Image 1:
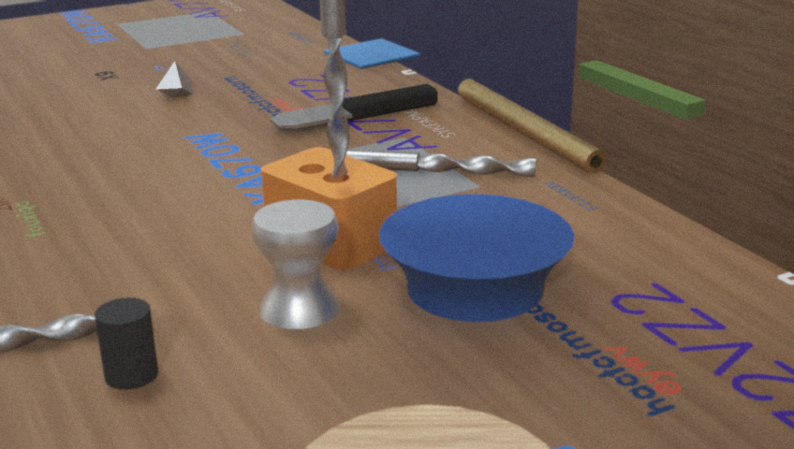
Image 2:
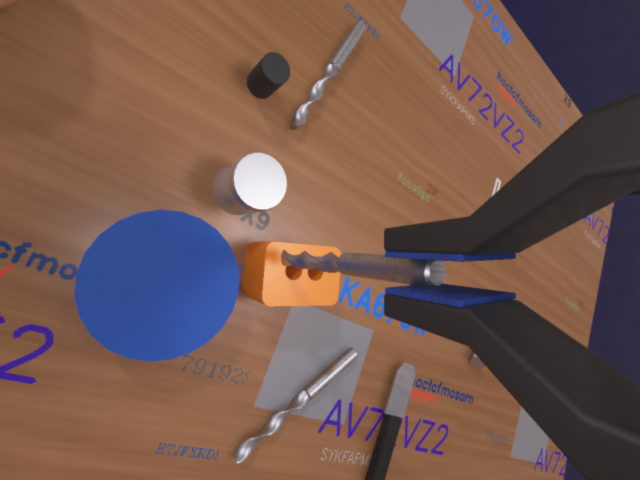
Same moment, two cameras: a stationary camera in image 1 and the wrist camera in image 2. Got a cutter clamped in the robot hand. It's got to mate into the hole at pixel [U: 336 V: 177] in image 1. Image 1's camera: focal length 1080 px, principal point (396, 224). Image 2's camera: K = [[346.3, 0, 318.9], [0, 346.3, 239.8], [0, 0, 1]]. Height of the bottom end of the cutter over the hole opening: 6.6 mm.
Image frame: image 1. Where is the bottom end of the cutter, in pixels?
(339, 174)
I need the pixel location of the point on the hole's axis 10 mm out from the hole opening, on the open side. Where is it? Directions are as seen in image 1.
(335, 156)
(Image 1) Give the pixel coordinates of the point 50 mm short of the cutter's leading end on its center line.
(334, 58)
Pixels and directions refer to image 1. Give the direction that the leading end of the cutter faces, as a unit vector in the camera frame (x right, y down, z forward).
[0.02, 0.90, 0.43]
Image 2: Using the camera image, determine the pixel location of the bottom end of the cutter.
(284, 257)
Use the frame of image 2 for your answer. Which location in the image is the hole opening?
(293, 270)
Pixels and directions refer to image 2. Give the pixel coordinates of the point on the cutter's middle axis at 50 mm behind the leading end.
(333, 262)
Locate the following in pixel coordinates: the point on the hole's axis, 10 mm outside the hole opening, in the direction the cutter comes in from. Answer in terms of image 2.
(301, 271)
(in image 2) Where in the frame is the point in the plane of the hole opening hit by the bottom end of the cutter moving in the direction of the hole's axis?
(279, 257)
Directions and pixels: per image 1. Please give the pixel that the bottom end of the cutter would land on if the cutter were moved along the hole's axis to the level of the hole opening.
(340, 189)
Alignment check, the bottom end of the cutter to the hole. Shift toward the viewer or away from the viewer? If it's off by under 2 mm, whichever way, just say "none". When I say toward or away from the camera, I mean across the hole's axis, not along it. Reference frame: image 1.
Away
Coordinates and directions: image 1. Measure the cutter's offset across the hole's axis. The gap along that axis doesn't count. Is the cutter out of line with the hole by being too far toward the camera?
Yes
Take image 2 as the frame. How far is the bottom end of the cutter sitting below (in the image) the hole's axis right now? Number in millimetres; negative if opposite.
-7
